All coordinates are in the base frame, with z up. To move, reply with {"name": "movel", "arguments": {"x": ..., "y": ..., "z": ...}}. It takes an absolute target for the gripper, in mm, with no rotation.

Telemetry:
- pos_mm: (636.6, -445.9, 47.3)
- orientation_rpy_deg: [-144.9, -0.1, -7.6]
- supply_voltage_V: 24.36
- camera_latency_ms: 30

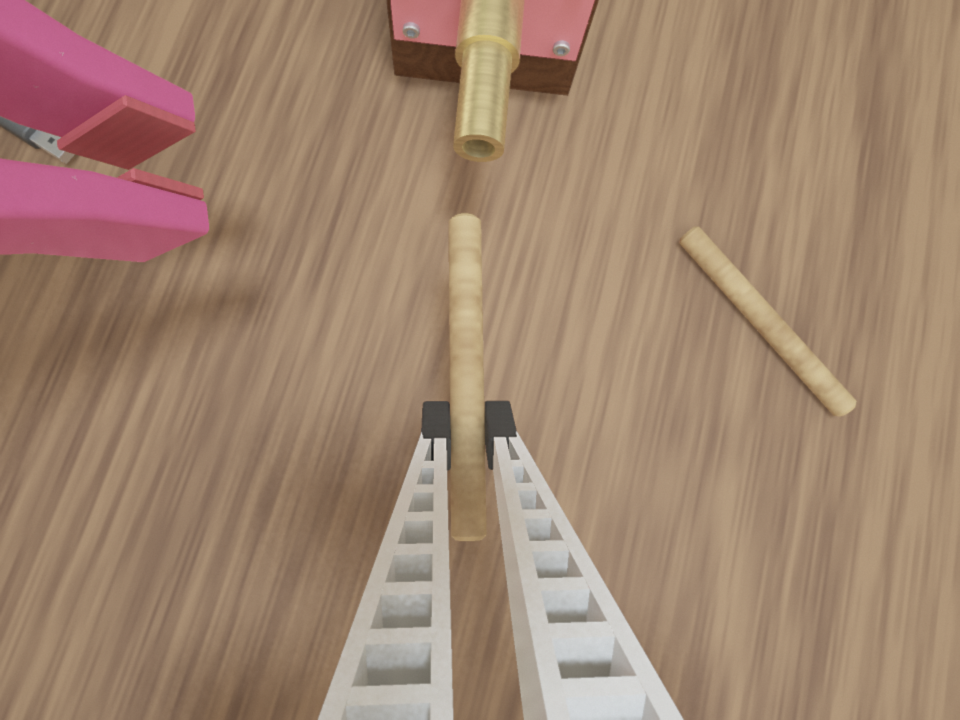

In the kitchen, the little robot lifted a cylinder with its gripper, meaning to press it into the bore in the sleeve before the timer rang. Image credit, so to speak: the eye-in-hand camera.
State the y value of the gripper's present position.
-445.9 mm
